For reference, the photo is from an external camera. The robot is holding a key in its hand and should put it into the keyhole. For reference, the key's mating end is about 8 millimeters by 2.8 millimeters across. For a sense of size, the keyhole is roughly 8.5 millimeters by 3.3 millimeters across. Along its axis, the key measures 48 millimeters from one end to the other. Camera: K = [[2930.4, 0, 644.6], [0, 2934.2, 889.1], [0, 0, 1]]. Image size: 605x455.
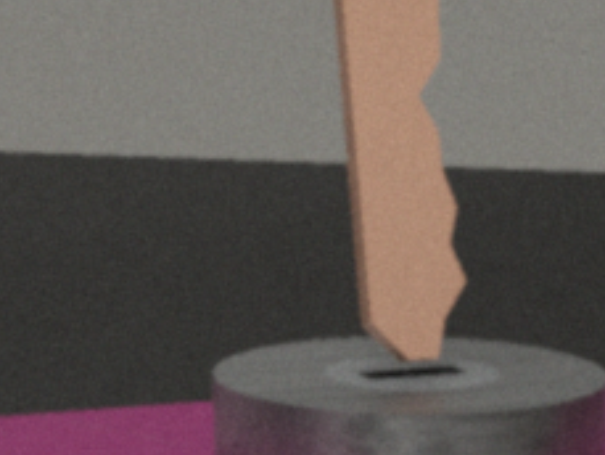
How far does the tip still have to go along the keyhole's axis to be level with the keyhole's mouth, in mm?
1 mm
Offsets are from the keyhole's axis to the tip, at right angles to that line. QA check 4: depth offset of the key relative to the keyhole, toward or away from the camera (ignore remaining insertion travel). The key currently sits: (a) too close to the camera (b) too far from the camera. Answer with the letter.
a
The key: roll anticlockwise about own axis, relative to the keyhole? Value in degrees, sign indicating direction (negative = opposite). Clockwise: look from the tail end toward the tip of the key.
-6.7
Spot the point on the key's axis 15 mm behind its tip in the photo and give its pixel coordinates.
(402, 166)
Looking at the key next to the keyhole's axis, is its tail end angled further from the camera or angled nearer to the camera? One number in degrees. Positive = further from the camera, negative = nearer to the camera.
14.2
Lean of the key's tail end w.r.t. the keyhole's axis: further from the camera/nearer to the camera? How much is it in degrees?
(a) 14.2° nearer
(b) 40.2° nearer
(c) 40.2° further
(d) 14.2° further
d
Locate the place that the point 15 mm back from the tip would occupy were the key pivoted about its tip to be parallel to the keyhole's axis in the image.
(419, 165)
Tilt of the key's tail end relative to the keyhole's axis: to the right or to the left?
Left
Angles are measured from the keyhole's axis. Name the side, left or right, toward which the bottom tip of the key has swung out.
right
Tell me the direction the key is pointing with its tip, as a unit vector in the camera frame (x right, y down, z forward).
[0.08, 0.99, 0.13]
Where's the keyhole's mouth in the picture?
(411, 373)
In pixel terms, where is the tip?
(418, 360)
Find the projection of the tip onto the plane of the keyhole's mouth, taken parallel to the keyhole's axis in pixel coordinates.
(418, 378)
